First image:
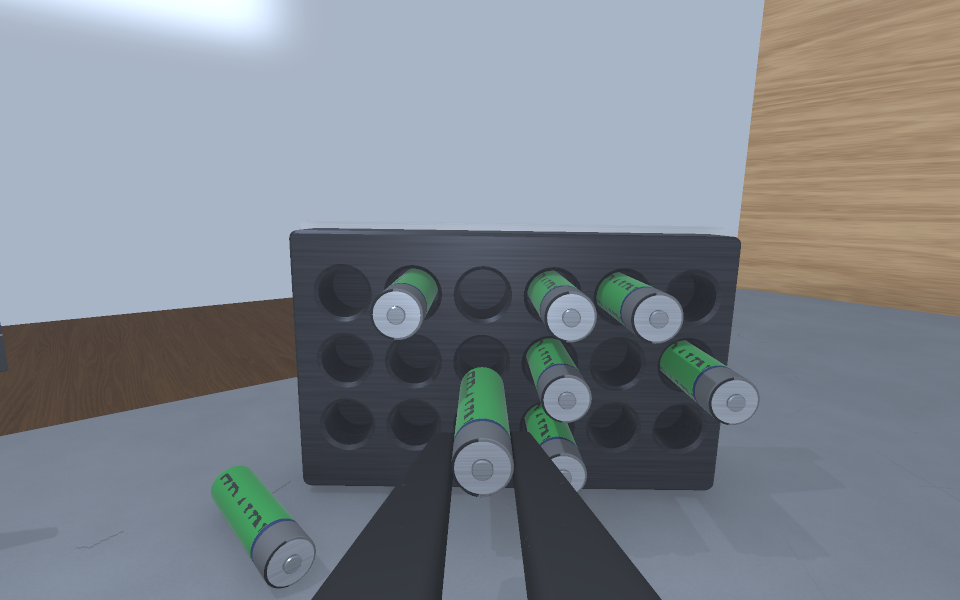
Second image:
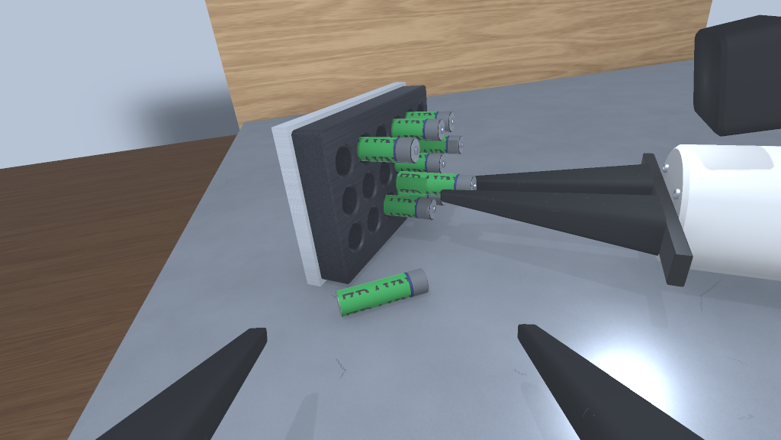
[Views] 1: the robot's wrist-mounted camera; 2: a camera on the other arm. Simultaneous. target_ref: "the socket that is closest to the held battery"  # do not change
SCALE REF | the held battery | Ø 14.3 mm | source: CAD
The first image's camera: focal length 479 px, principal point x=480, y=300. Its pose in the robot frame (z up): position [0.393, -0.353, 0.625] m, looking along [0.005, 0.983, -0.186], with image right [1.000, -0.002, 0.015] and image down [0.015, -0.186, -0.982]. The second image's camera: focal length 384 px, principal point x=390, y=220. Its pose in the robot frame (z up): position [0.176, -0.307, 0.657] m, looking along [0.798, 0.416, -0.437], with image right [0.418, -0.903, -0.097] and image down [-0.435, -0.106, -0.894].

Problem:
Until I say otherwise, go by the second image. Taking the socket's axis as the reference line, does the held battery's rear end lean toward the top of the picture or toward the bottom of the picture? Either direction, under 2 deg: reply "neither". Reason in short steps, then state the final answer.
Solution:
Tip at x=399, y=181
50 mm back along its center line: x=473, y=186
If it were straight, that would be at x=473, y=186
The difference has a component of 0.1 px toward the bottom of the picture
At about 1.63 px/mm, that's 0.1 / 1.63 = 0.1 mm
Its rear end leans asin(0.1 / 50) = 0° that way
=> neither

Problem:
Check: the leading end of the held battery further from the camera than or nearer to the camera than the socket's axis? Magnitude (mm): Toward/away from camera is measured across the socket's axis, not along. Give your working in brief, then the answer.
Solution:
The second image: tip at x=399, y=181, socket at x=386, y=173
The first image: tip at x=482, y=387, socket at x=481, y=362
Let g be the gap along the axis, d the offset away from the second image's camera, and s the offset downward in the second image
s ≈ 5.1 mm
In the second image it looks 9.5 mm out along the axis: 0.9 g + 0.44 d = 9.5
In the first image it looks 0.0 mm across the axis (right is positive): 0.92 d - 0.4 s = 0.0
Solving: g = 9.5 mm, d = 2.2 mm
=> Further, 2.2 mm

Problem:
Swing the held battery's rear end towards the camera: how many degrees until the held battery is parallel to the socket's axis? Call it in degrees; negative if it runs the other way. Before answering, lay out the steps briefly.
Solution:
If it were straight, the held battery would be seen about 66° from end-on
It's seen about 66° from end-on
Its rear end leans 66 - 66 = 0°
=> 0
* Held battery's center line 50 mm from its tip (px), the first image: x=482, y=468
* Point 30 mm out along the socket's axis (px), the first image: x=482, y=395
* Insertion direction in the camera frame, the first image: [0.00, -0.19, 0.98]
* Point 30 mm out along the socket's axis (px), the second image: x=428, y=175
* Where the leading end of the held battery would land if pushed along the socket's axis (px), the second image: x=387, y=180
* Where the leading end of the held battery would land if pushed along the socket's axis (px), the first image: x=481, y=377
